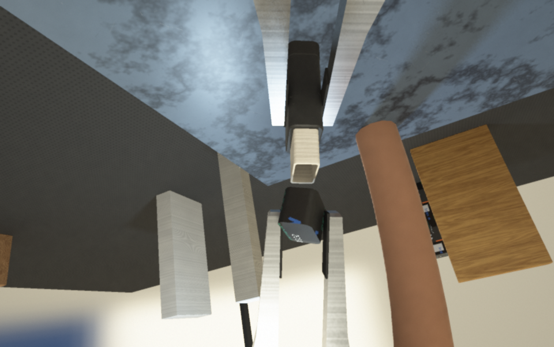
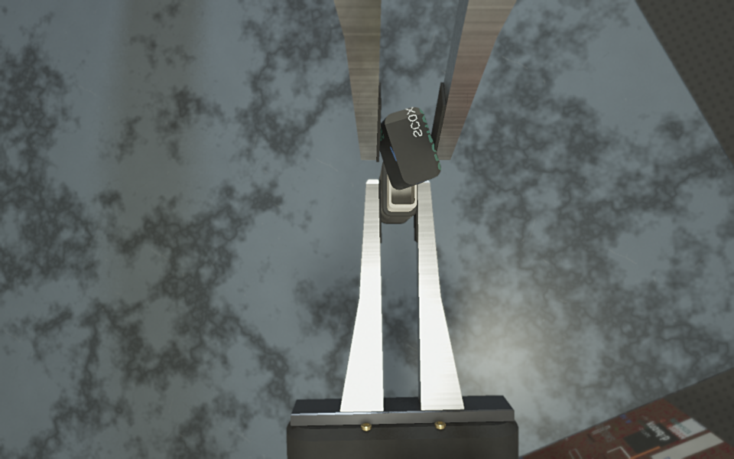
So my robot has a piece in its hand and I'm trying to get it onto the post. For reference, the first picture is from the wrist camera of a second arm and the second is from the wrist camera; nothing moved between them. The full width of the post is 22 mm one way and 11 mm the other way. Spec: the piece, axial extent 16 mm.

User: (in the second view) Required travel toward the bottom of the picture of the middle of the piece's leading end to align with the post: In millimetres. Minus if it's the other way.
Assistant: 9

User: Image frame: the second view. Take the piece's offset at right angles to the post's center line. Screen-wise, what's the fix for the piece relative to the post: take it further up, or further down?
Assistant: Take it further down on the screen.

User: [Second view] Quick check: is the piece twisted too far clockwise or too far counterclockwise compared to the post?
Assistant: counterclockwise

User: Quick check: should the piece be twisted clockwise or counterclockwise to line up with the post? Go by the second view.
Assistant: clockwise

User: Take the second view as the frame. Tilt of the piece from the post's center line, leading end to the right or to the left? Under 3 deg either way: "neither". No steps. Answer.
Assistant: left

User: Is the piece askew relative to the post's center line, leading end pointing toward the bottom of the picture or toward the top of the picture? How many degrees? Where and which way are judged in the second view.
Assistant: up, 1 deg

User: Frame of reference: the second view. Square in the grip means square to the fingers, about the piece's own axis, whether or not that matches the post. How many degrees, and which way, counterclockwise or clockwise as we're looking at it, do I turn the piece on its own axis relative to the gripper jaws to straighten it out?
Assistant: 19 degrees clockwise
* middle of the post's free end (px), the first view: (304, 173)
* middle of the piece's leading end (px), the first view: (306, 199)
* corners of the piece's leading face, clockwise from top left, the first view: (283, 186), (317, 188), (327, 212), (297, 209)
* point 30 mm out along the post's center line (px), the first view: (306, 240)
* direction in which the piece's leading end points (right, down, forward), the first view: [0.21, -0.89, 0.41]
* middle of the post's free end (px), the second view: (402, 180)
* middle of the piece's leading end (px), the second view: (400, 154)
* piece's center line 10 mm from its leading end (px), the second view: (408, 149)
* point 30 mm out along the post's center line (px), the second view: (409, 167)
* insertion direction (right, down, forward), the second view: [0.00, 0.04, 1.00]
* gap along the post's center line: 9 mm
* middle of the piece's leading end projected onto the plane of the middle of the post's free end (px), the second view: (398, 159)
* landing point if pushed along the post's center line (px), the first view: (305, 181)

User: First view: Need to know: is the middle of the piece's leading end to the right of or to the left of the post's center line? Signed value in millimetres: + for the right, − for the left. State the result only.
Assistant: 1
